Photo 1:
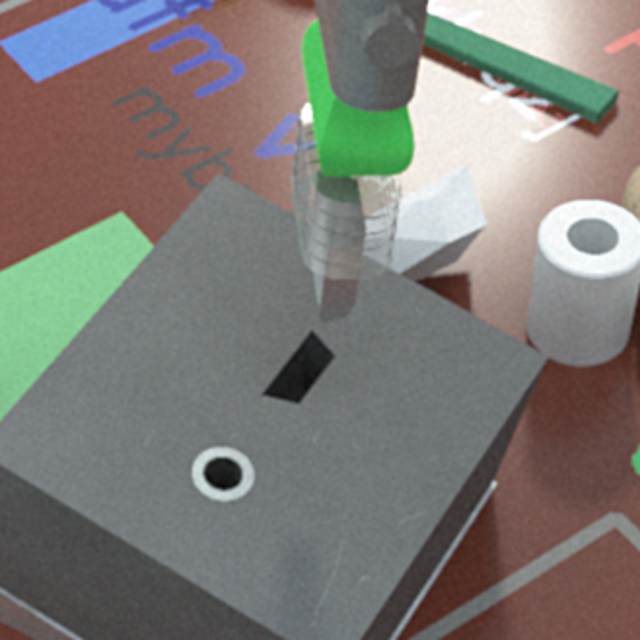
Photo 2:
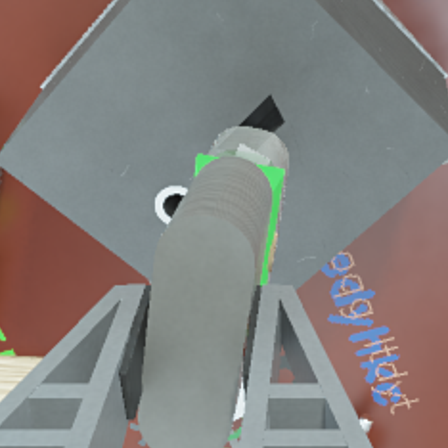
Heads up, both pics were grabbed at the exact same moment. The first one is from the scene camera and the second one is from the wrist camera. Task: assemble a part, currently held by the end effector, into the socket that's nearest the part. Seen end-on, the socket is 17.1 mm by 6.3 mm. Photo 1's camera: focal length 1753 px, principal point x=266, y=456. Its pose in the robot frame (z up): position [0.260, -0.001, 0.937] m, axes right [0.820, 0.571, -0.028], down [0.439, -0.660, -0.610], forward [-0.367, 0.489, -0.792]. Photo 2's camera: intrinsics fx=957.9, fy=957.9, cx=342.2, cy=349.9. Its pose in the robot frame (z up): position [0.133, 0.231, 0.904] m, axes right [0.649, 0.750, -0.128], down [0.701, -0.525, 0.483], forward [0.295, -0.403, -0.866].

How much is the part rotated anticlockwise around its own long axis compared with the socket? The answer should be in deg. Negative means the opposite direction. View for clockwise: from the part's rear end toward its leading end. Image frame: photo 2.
35
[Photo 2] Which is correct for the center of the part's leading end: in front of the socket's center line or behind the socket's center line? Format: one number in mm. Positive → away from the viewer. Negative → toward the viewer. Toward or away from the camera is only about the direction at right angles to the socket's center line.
1.0
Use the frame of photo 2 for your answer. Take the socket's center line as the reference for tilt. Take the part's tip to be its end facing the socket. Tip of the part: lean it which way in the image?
Left
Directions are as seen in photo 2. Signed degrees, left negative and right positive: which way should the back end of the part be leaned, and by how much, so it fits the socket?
+3°
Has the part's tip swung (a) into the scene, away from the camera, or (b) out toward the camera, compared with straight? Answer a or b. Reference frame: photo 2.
a
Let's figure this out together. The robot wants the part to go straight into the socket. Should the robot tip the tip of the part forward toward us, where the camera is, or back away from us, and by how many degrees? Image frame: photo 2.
Forward toward us, 11 degrees.
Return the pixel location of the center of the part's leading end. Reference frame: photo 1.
x=330, y=298
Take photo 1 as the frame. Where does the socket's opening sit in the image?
x=302, y=370
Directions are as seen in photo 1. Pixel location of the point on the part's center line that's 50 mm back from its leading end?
x=365, y=29
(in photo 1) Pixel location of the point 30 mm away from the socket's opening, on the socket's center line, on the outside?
x=328, y=261
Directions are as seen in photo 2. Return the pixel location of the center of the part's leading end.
x=251, y=183
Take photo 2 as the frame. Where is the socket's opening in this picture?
x=254, y=131
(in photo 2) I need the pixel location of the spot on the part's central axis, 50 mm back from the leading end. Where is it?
x=221, y=270
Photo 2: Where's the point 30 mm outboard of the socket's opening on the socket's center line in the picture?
x=241, y=196
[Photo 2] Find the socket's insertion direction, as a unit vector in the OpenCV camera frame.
[0.01, -0.59, 0.81]
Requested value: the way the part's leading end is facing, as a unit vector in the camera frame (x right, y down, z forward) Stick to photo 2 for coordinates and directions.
[0.00, -0.42, 0.91]
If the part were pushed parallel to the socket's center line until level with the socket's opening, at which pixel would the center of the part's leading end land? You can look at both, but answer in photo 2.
x=260, y=137
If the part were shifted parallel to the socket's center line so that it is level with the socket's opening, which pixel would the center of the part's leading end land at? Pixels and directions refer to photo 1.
x=310, y=376
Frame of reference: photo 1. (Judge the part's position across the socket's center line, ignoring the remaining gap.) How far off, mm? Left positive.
-1.7 mm
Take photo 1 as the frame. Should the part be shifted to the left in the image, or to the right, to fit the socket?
It should be shifted to the left.
